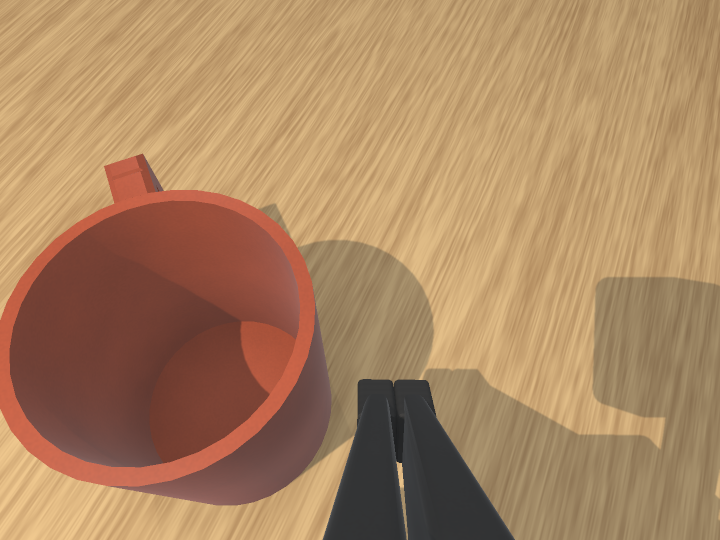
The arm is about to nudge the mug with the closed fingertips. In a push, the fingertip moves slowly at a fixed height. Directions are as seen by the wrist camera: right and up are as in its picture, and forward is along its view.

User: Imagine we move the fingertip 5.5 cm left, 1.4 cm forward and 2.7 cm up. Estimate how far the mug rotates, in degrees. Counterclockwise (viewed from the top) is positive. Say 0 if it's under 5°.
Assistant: 20
